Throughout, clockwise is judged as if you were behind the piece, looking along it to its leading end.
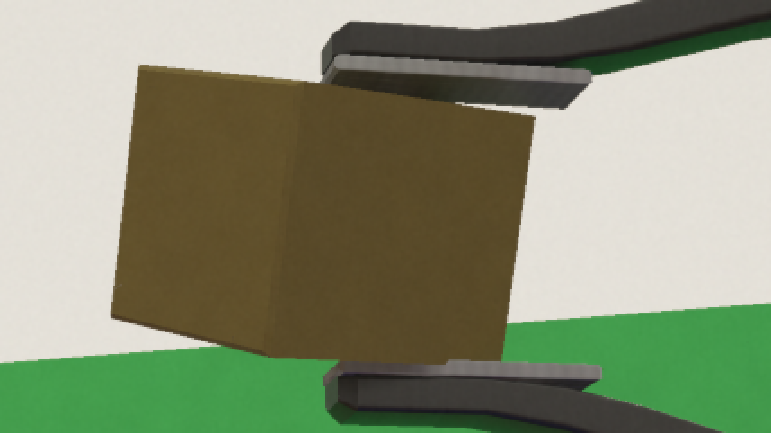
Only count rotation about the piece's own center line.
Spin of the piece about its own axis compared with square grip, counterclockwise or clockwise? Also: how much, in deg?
counterclockwise, 18 degrees
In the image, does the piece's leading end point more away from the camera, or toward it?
toward
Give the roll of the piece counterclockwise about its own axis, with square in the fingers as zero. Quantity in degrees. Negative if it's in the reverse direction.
18
